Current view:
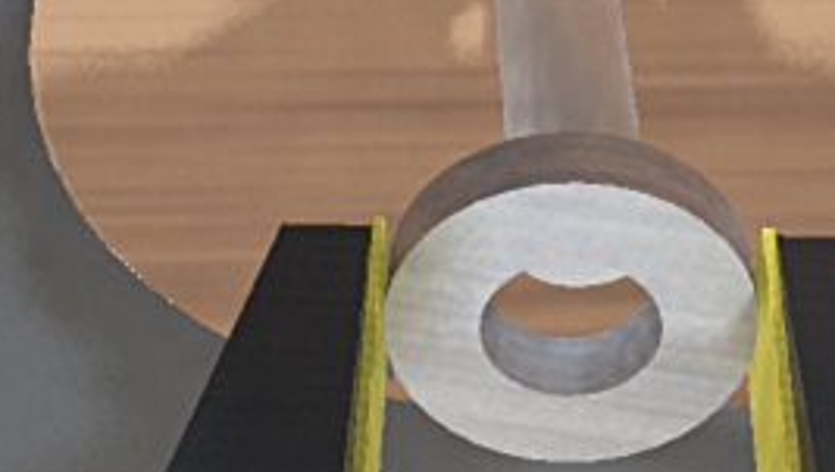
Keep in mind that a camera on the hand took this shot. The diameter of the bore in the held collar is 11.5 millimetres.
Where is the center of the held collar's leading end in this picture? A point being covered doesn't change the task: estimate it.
x=568, y=272
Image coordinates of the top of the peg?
x=584, y=246
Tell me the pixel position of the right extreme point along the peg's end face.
x=653, y=239
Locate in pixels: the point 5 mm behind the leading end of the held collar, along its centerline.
x=570, y=325
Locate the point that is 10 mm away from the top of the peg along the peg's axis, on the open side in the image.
x=598, y=373
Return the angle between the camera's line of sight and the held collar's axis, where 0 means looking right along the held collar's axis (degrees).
41 deg
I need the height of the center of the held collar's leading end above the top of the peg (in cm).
0.48 cm
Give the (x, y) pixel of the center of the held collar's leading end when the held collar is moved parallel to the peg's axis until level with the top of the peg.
x=562, y=212
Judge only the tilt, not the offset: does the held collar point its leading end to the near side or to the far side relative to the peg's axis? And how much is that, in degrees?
Far side, 15 deg
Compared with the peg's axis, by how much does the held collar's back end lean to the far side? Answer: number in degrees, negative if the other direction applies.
-15
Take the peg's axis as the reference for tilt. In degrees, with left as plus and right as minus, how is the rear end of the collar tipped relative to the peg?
+3°
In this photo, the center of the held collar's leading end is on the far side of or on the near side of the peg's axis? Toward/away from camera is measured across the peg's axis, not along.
Near side
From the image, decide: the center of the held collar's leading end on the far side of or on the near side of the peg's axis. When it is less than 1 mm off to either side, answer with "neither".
Near side
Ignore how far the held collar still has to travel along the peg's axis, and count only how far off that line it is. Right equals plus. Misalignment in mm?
-1.2 mm
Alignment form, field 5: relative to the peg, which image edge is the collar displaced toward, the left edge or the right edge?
Left edge
